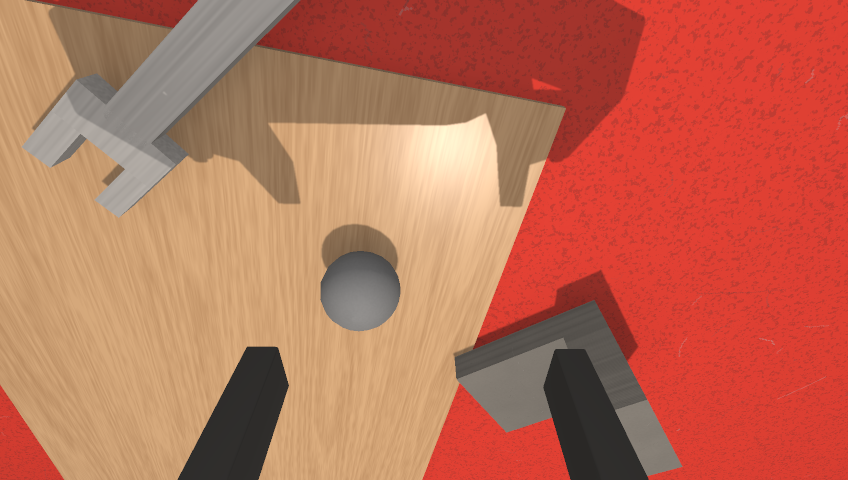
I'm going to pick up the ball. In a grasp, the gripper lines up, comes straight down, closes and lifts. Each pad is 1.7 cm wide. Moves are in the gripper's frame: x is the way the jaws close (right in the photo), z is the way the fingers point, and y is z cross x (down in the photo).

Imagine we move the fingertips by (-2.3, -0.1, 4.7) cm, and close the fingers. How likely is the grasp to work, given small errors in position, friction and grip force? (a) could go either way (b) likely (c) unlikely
c

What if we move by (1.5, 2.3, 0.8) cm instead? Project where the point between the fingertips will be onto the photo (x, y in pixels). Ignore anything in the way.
(464, 392)

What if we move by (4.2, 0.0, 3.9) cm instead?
(536, 278)

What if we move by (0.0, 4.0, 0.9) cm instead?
(416, 419)

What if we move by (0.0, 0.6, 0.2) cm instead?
(416, 374)

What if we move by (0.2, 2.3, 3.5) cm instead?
(423, 330)

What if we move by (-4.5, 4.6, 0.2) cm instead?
(284, 450)

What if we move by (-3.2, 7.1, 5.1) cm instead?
(350, 373)
